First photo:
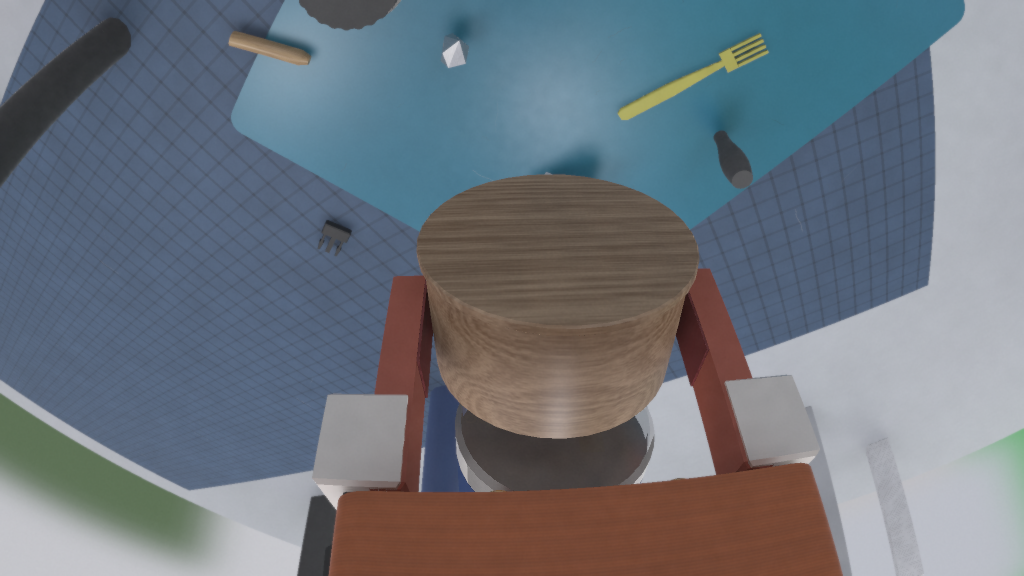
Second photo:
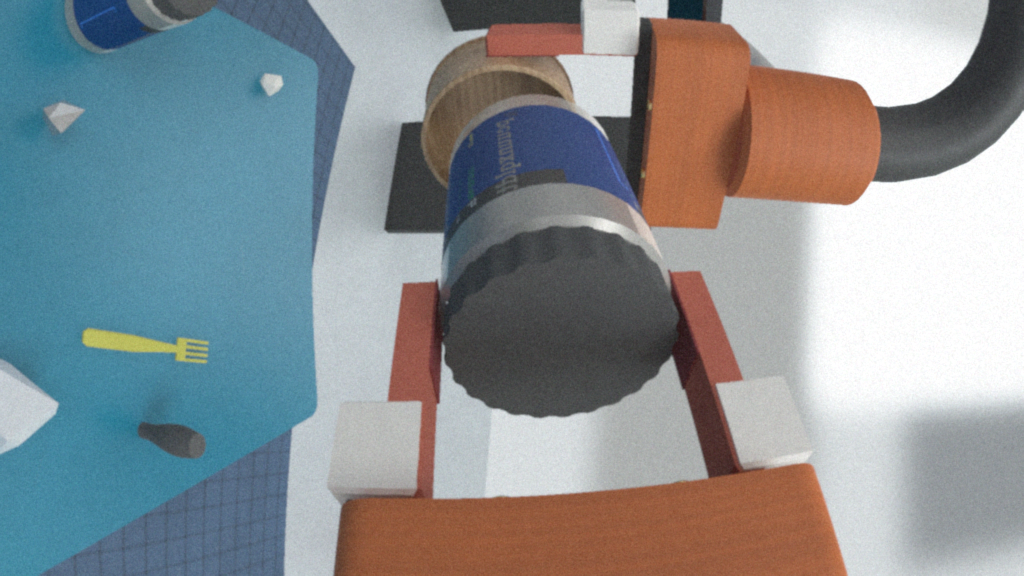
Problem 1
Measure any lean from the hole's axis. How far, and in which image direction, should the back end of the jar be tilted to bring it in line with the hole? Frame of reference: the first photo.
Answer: 3° to the right

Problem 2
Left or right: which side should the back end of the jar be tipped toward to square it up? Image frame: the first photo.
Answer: Right

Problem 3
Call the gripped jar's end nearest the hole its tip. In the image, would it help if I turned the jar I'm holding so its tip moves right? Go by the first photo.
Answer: No

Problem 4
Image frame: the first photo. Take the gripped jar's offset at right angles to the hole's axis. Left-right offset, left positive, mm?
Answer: -3.0 mm

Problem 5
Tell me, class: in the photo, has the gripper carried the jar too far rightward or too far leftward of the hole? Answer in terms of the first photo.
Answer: It has carried it too far rightward.

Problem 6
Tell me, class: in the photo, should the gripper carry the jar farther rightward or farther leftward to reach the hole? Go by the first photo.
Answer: It should carry it farther leftward.

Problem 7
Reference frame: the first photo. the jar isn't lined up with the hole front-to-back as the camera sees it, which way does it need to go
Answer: back, away from the camera

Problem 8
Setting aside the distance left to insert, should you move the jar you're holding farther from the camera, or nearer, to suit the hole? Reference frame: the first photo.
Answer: Farther

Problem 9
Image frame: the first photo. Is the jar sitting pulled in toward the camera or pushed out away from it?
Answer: Pulled in toward the camera, 10.6 mm.
